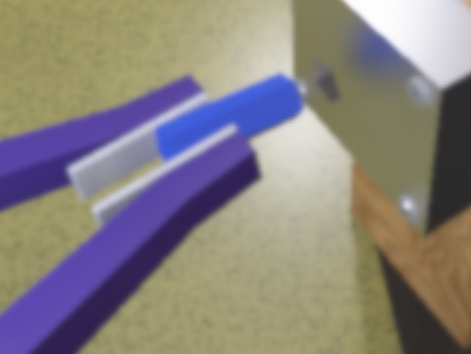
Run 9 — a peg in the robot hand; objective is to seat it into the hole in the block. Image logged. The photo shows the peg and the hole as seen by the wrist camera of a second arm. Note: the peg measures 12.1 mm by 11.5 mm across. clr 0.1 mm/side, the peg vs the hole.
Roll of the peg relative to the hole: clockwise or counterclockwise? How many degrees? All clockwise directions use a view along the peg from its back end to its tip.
Unclear from this view: probably between 1° counterclockwise and 29° counterclockwise. I'd look again from closer, or from another side.

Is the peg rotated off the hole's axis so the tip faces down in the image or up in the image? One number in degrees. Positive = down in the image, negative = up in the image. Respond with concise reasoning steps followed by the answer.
Tip at (291, 95)
30 mm back along its center line: (178, 146)
If it were straight, that would be at (180, 151)
The difference has a component of 5.1 px up in the image
At about 4.42 px/mm, that's 5.1 / 4.42 = 1.2 mm
Its back end leans asin(1.2 / 30) = 2° that way, so its tip points down in the image
Answer: 2

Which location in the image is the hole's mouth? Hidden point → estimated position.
(326, 81)

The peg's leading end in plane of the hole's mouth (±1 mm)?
no

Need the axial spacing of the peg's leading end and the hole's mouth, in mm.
11.0 mm

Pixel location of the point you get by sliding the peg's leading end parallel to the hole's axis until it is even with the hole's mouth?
(328, 76)
